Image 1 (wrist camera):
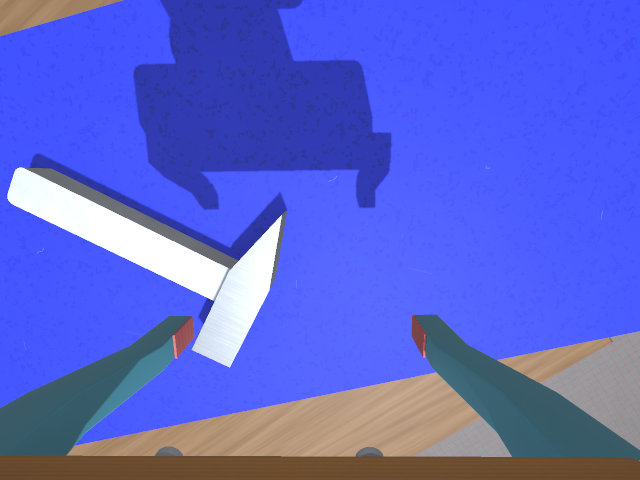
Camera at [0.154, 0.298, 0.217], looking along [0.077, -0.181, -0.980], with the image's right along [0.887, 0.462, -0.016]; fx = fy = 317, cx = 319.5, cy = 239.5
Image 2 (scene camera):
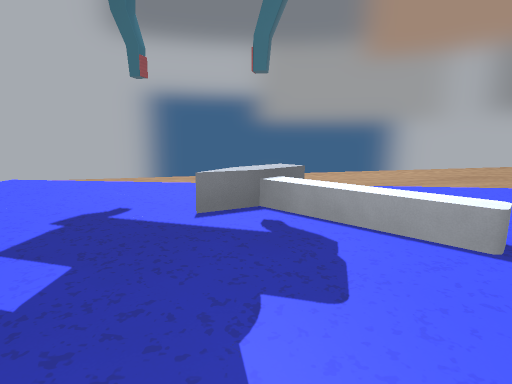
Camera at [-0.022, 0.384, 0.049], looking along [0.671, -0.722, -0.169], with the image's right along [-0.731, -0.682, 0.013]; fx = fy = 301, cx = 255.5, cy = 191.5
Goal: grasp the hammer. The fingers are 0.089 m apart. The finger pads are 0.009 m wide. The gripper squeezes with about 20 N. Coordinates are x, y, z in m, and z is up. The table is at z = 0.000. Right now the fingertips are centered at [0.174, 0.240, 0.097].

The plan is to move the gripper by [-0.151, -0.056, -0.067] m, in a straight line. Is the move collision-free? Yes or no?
Yes
